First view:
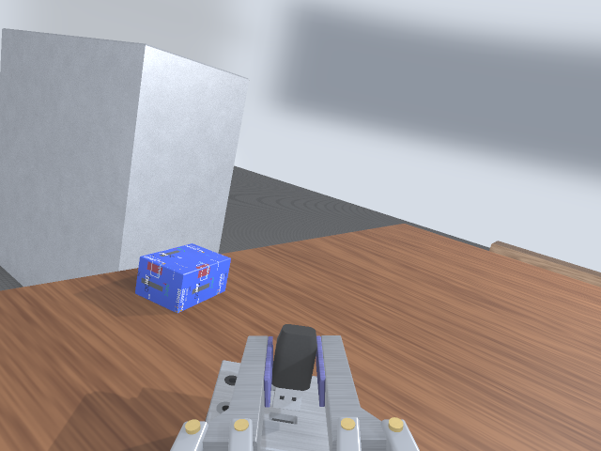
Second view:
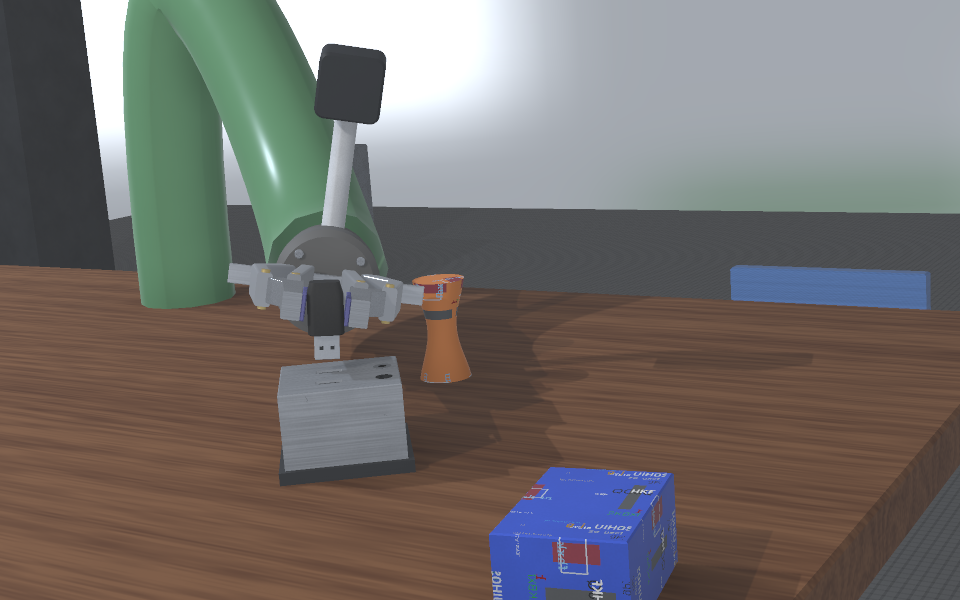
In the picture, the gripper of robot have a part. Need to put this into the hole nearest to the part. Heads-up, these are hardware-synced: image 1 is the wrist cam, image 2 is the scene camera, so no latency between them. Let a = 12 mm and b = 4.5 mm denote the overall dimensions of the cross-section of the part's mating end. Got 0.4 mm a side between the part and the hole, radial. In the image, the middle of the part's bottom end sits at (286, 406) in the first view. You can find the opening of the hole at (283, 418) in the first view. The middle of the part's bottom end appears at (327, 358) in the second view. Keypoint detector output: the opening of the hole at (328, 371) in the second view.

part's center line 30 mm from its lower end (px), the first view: (296, 345)
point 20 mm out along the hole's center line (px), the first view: (292, 379)
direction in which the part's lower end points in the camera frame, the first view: [-0.16, 0.96, 0.23]
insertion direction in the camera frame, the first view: [-0.21, 0.95, 0.23]
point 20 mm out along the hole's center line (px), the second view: (324, 330)
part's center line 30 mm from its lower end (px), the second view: (325, 296)
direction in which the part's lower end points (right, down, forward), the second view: [0.02, 0.98, 0.20]
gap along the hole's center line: 6.3 mm
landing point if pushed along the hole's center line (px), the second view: (328, 371)
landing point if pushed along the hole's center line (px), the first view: (283, 418)
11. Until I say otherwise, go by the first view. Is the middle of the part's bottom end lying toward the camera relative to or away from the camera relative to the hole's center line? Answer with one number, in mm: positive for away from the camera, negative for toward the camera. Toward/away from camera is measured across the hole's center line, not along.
-0.1
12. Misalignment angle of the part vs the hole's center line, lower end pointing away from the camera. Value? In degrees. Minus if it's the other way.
1
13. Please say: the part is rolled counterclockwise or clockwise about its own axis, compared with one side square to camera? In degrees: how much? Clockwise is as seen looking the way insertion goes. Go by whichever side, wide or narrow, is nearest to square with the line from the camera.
counterclockwise, 6°
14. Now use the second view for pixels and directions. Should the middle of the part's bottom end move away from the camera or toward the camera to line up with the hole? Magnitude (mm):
toward, 0.1 mm
